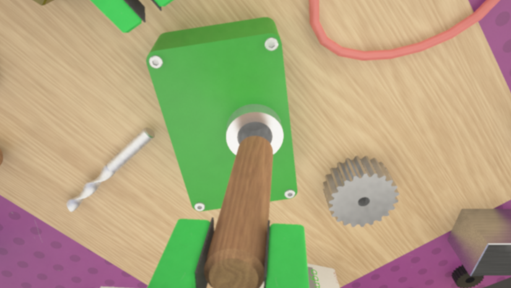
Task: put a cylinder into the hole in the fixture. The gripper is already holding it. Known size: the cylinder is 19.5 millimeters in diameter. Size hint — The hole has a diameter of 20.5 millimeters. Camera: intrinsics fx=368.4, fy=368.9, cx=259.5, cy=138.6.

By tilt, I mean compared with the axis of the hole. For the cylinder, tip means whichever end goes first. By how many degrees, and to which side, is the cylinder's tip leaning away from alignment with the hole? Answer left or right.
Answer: 6.1 degrees, right
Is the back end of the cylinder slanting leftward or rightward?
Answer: It slants leftward.
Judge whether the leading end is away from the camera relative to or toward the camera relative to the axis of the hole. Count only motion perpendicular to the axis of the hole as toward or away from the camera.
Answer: away
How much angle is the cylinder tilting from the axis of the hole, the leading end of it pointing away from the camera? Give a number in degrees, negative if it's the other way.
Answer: 9.8
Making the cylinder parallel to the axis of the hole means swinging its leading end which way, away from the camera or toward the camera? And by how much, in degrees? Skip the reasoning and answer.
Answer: 9.8° toward
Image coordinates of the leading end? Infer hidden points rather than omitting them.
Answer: (255, 150)
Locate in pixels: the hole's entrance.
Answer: (254, 137)
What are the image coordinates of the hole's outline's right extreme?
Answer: (272, 135)
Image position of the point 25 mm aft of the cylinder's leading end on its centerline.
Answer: (251, 172)
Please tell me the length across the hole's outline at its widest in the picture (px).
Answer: 36
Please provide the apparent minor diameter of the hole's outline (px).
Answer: 30
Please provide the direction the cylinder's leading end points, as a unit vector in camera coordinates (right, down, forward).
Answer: [0.06, -0.39, 0.92]
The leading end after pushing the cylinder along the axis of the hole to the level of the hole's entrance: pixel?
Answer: (254, 141)
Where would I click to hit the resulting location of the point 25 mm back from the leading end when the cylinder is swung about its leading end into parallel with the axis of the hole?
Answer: (258, 179)
